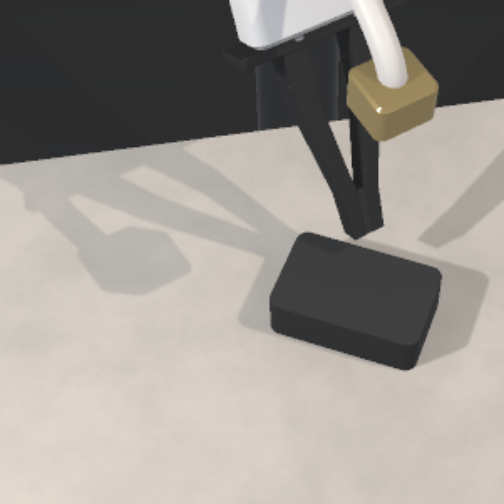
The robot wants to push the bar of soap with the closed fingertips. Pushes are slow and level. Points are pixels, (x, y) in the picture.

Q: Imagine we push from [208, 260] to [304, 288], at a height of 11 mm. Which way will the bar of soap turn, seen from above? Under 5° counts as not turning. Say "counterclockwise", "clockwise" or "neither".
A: neither
